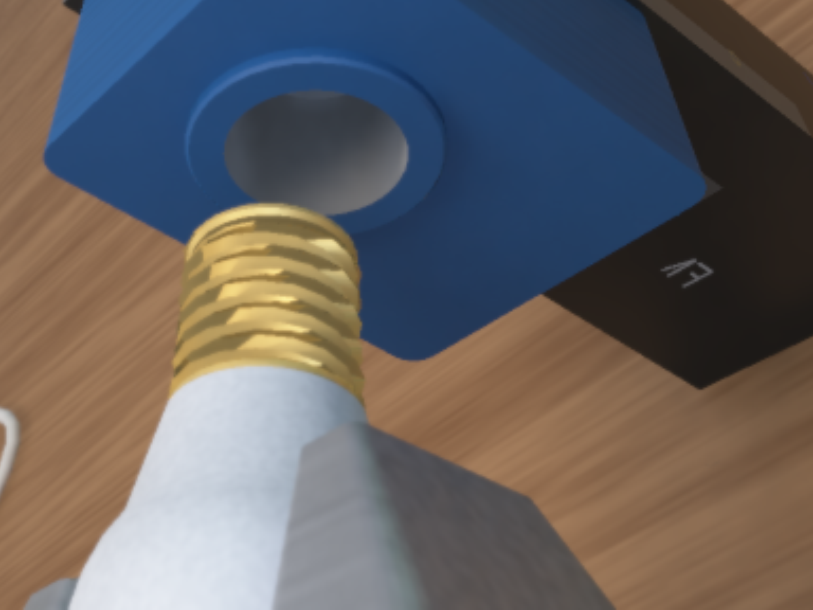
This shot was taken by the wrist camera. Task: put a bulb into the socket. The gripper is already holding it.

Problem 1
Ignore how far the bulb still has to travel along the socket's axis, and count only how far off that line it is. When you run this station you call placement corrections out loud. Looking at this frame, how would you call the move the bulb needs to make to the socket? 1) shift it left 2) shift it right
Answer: 2
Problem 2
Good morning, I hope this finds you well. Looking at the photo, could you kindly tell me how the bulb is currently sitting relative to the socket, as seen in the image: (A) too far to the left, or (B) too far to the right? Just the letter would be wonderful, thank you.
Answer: A
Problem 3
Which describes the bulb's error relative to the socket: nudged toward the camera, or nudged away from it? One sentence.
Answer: It's nudged away from the camera.
